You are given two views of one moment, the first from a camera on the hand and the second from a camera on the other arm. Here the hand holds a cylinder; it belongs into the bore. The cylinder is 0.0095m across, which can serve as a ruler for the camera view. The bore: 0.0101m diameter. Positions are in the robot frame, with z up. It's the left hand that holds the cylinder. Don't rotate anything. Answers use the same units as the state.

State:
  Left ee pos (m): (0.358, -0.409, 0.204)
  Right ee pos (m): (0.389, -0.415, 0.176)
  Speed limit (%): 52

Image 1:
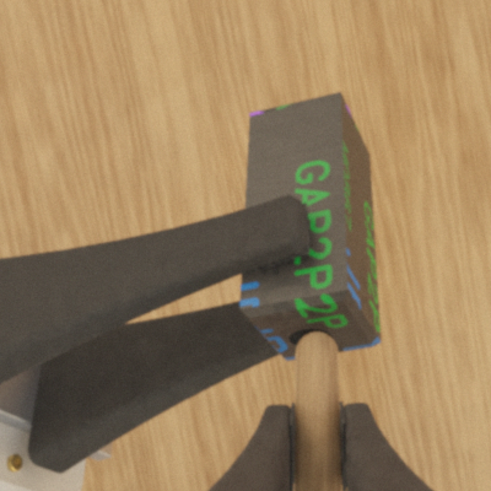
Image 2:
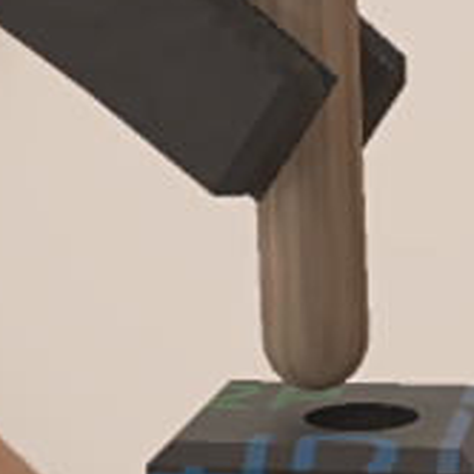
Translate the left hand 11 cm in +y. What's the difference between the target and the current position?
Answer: (0.000, 0.110, 0.000)
